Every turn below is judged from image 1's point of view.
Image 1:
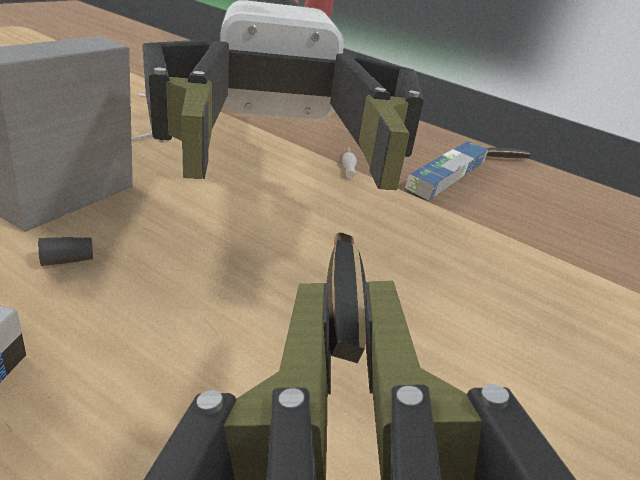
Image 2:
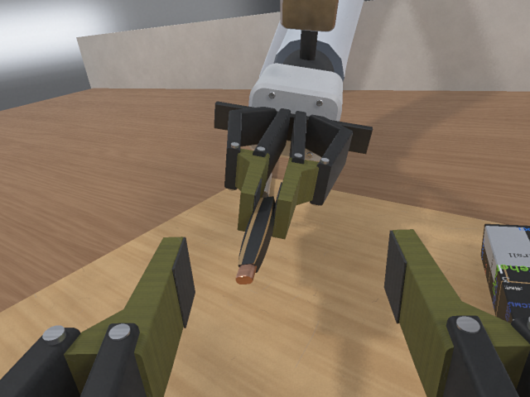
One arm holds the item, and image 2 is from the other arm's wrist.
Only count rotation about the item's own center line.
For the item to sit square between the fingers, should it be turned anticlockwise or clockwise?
Anticlockwise
